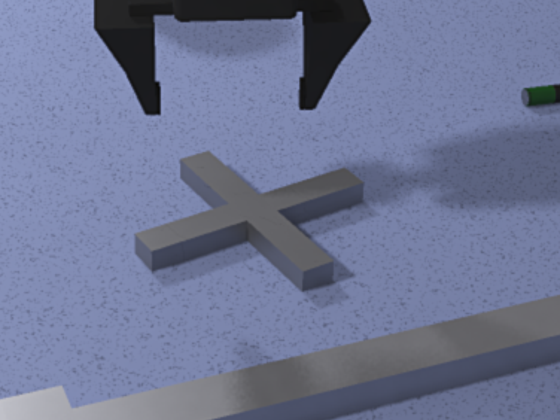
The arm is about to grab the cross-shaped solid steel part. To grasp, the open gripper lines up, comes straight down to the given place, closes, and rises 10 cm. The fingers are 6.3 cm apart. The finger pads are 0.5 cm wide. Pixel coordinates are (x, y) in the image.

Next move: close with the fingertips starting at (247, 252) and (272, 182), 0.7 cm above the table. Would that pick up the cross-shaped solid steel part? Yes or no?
Yes
